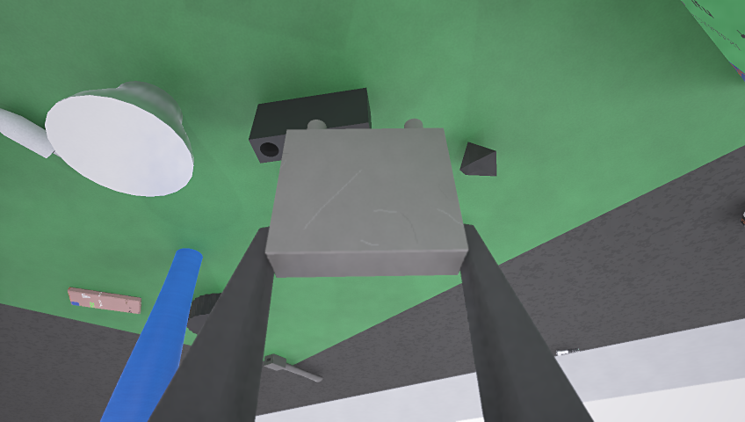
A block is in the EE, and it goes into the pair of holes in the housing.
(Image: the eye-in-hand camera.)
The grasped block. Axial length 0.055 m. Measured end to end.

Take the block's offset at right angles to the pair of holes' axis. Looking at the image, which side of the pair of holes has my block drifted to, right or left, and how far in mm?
Right, 19 mm

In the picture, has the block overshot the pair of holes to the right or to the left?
It has overshot to the right.

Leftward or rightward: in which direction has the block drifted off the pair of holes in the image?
Rightward

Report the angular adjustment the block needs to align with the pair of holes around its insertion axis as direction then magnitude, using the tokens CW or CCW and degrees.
CCW 8

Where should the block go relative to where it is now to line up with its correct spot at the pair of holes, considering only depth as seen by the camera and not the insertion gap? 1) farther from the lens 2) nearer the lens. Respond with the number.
1

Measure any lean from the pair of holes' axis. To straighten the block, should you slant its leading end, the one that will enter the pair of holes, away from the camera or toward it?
away
